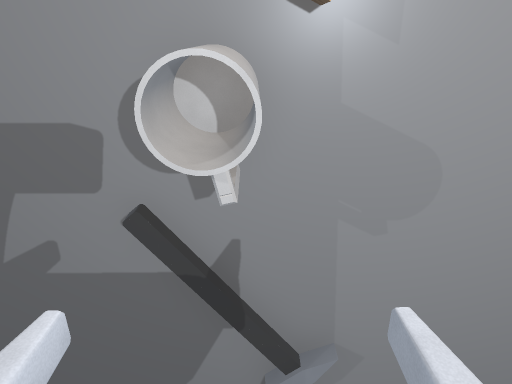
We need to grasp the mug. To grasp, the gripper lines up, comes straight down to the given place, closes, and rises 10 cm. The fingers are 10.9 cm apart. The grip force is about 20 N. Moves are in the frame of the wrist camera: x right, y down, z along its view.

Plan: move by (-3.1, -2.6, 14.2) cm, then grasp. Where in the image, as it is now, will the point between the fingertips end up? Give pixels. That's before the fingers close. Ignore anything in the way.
(200, 218)

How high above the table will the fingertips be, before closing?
7.2 cm

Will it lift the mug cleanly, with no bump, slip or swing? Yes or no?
No
